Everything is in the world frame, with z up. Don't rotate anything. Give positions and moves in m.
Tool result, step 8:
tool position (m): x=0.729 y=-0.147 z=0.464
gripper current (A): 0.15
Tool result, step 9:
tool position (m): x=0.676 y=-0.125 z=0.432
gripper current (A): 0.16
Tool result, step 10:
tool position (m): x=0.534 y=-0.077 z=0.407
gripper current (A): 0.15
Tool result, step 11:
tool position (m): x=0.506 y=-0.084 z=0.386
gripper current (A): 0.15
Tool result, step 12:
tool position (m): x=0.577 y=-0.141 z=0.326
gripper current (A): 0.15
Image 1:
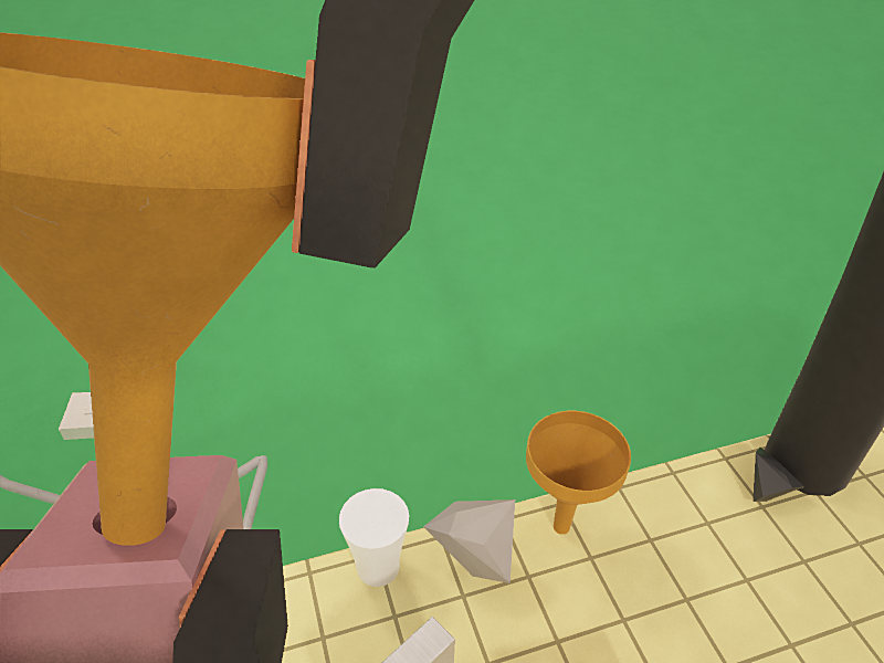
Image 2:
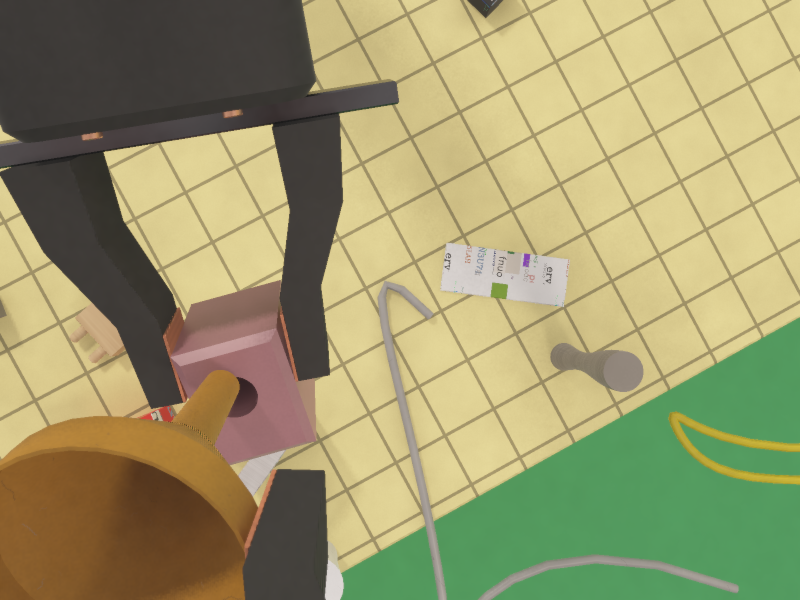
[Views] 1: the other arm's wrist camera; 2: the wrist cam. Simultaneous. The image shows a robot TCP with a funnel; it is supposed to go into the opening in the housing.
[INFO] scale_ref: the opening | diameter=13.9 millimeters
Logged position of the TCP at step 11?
x=0.506 y=-0.084 z=0.386
